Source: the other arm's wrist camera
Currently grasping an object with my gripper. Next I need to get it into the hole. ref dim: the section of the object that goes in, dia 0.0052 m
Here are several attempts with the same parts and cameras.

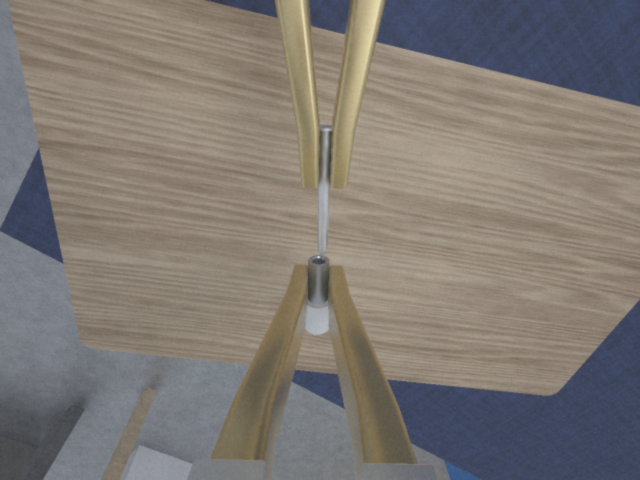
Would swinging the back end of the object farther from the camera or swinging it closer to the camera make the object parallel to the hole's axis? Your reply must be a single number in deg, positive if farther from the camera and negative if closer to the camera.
0.0
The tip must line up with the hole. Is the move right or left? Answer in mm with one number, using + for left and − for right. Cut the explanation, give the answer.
1.6

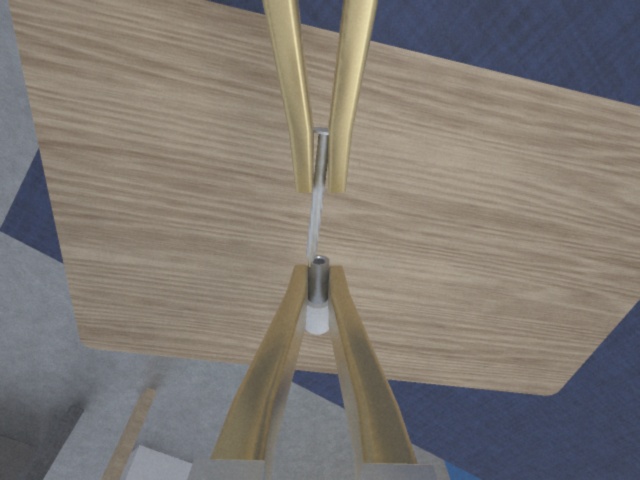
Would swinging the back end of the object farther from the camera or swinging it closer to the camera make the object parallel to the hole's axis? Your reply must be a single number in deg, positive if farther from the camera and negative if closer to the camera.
1.0
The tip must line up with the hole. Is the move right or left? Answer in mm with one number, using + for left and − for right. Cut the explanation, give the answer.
-4.5

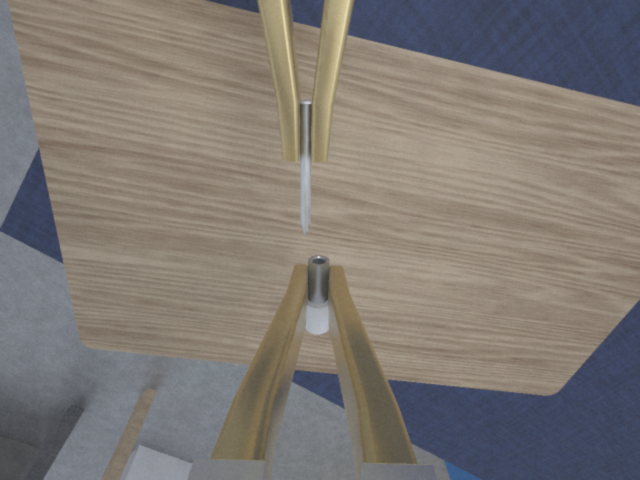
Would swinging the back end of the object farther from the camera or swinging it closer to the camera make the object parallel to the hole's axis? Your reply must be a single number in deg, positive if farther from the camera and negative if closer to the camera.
0.0
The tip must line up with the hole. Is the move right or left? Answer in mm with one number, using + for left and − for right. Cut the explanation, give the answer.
-7.1

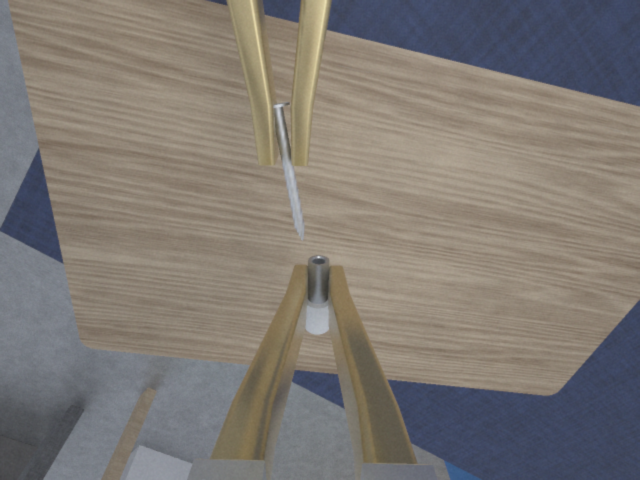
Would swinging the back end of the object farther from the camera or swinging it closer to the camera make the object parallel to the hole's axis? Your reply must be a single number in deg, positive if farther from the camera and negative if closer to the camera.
-0.8
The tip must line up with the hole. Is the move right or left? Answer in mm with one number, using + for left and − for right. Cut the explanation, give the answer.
-8.5

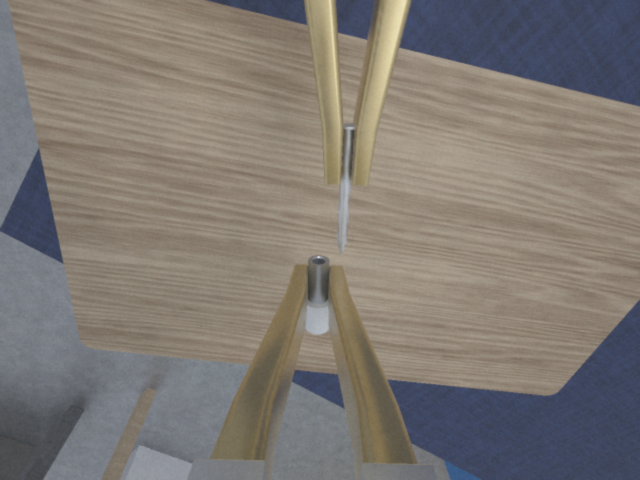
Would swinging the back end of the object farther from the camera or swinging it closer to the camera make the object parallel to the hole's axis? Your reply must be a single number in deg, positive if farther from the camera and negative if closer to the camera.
0.0
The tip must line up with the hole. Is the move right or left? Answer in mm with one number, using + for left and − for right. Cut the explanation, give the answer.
11.4

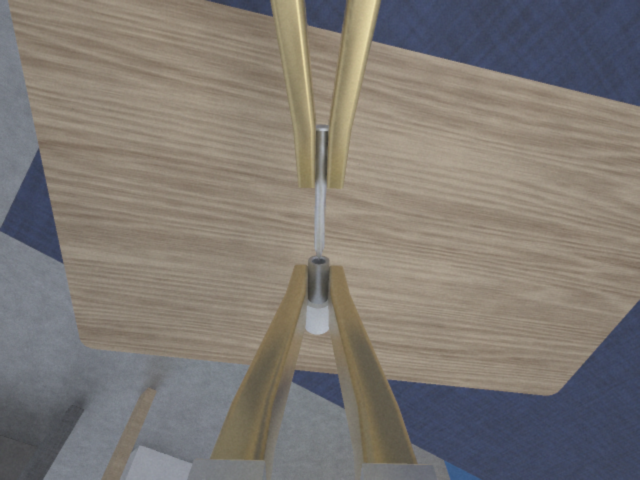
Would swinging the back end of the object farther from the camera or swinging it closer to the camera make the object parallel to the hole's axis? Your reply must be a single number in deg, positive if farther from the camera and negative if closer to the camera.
0.0
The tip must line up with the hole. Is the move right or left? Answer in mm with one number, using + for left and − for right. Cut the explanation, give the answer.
0.0

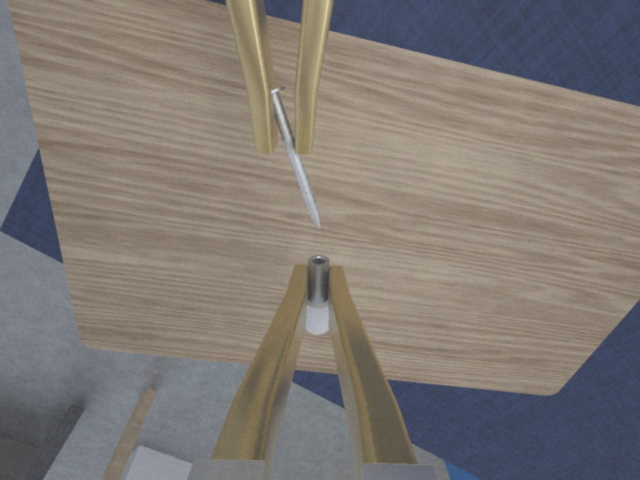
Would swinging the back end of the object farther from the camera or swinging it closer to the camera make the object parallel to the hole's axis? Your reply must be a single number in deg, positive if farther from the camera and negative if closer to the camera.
-1.9
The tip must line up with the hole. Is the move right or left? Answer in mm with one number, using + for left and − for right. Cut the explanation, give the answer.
0.0

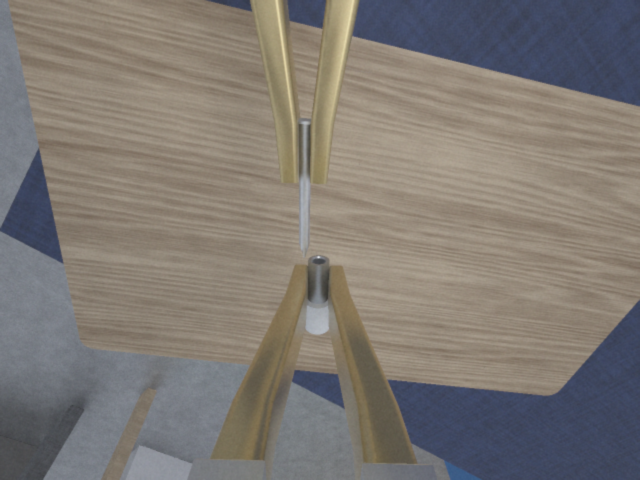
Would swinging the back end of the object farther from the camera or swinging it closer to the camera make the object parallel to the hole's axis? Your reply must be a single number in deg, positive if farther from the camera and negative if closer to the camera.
0.1
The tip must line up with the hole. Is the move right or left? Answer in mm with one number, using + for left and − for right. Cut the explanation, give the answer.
-7.4
